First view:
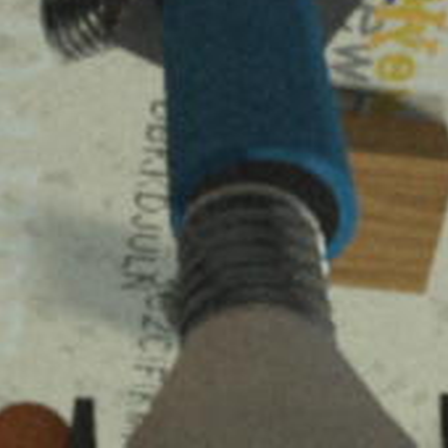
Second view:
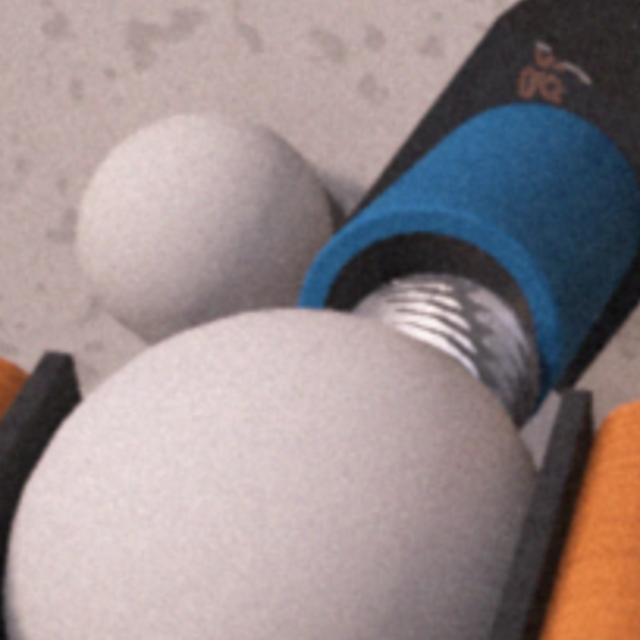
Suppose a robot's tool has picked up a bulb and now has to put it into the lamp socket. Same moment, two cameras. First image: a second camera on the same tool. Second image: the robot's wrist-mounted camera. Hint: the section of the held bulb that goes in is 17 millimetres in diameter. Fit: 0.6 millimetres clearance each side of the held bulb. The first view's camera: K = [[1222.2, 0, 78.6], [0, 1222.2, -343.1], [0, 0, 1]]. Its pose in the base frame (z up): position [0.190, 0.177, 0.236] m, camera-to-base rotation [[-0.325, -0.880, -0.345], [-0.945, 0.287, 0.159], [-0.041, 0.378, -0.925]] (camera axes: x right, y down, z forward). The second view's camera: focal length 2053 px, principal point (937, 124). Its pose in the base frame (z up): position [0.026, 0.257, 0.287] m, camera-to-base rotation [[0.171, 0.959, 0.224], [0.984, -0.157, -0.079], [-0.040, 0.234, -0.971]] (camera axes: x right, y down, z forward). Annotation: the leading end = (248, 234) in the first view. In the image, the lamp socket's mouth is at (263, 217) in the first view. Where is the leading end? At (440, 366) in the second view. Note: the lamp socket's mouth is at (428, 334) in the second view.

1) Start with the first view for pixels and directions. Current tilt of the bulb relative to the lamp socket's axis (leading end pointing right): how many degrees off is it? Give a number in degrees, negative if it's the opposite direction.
0.9

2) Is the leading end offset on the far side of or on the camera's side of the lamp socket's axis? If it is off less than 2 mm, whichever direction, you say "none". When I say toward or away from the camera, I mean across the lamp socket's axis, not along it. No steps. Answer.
none

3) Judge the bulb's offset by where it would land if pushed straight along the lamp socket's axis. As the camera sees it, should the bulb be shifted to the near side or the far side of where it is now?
the far side

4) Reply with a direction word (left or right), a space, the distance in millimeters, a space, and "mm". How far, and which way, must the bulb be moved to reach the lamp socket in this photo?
right 2.0 mm

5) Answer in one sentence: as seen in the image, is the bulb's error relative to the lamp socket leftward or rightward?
Its error is leftward.
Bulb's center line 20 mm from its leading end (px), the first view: (262, 397)
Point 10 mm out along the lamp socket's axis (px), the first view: (272, 290)
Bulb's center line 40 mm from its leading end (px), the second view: (275, 588)
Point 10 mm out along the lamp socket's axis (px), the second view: (392, 377)
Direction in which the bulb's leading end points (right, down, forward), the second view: [0.02, -0.23, 0.97]
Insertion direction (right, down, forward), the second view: [0.04, -0.23, 0.97]
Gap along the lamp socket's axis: 3.6 mm
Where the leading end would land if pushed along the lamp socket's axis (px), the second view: (452, 351)
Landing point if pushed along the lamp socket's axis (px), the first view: (245, 209)

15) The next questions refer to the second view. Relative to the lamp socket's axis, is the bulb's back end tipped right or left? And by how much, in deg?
Right, 0.9 degrees
